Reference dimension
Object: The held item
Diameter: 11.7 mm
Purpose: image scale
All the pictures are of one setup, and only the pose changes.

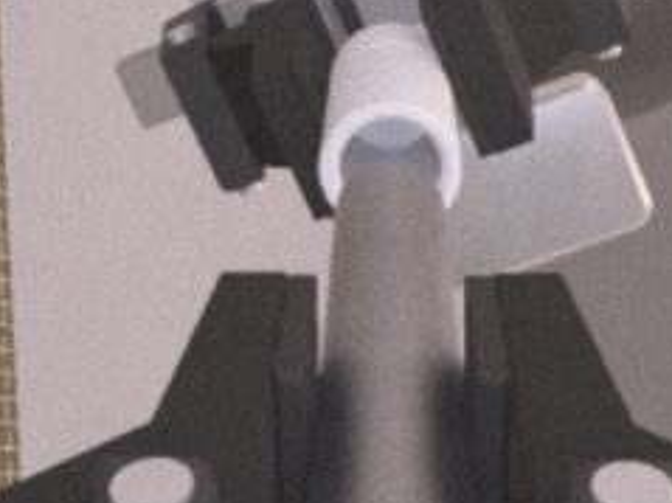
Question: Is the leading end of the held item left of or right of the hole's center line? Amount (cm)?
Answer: 0.00 cm
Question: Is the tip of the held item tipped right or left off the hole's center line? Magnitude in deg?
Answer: 0°
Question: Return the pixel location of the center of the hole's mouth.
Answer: [390, 170]
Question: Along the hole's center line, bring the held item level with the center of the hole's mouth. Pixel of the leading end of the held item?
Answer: [390, 170]

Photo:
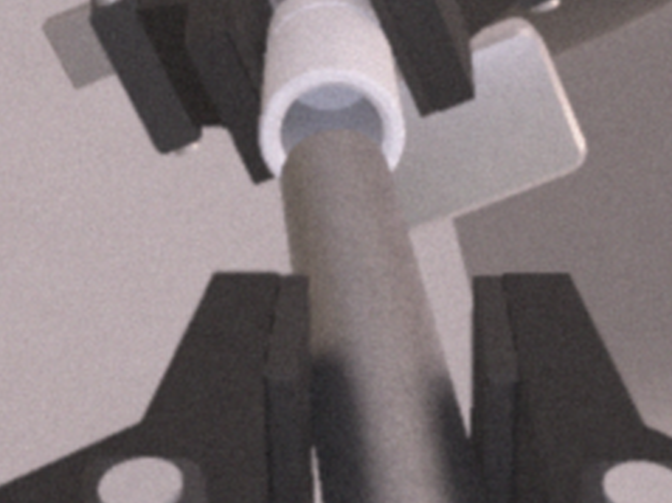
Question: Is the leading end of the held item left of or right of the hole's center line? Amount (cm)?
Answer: 0.00 cm
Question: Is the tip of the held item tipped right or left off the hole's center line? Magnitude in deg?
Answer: Left, 5°
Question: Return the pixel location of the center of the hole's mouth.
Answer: [332, 137]
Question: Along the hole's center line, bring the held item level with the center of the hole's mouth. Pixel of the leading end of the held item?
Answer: [331, 137]

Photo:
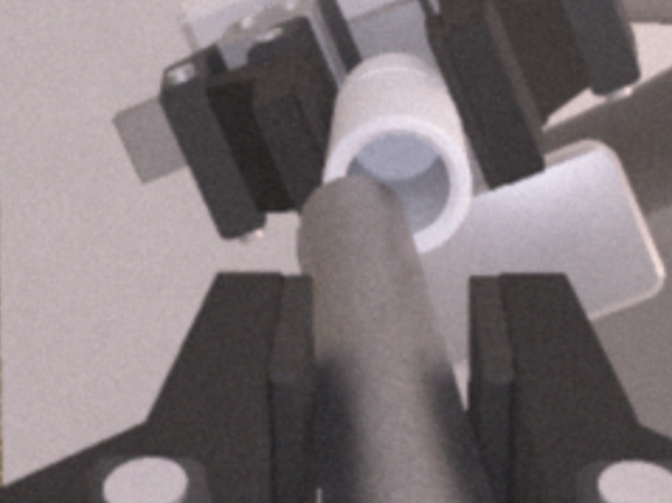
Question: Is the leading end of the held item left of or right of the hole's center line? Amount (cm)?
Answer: Left, 0.48 cm
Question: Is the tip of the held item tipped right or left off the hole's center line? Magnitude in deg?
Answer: Left, 6°
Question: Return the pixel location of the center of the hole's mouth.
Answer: [397, 188]
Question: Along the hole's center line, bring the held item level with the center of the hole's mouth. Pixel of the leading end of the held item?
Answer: [353, 209]

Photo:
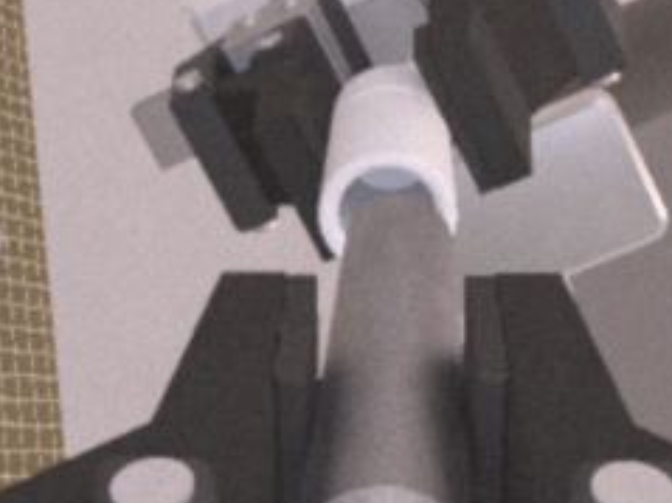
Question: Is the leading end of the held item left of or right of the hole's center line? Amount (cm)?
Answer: Right, 0.14 cm
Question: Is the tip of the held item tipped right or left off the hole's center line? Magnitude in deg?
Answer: Right, 1°
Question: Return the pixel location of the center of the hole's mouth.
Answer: [387, 217]
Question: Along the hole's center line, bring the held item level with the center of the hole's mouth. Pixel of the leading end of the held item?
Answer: [399, 194]

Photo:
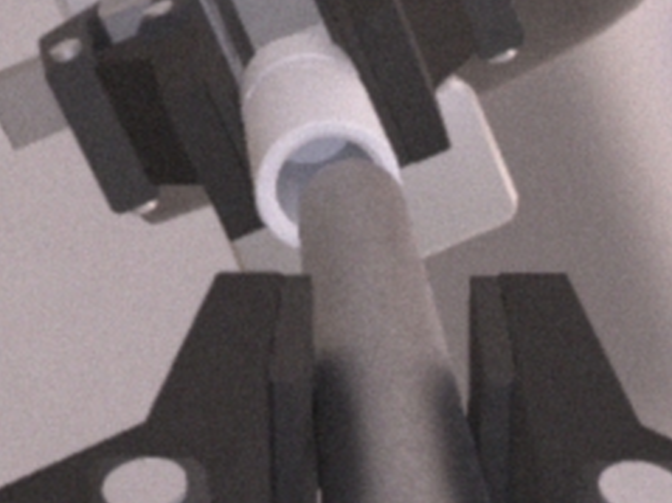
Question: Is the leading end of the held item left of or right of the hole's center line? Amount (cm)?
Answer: Right, 0.18 cm
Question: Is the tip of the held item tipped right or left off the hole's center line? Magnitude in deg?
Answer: Right, 4°
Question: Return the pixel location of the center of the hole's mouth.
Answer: [328, 189]
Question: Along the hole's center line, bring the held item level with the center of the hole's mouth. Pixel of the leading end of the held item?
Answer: [343, 181]

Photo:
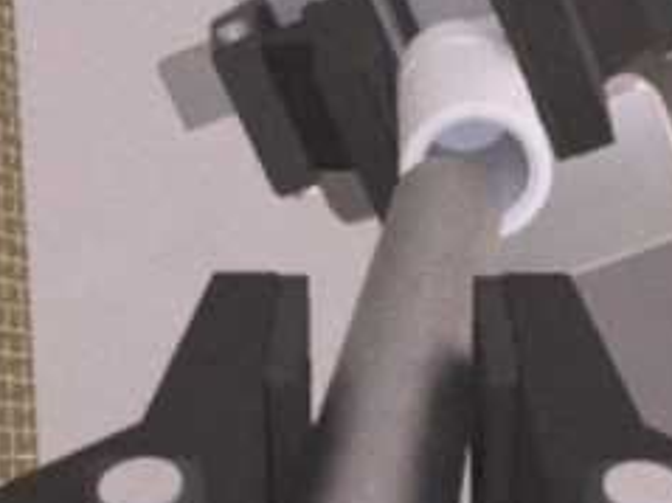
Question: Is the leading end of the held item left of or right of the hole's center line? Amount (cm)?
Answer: Left, 0.32 cm
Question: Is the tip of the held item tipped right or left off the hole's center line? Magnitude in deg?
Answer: Right, 9°
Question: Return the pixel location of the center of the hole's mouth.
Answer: [475, 174]
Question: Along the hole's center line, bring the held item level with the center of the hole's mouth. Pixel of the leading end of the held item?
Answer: [448, 191]
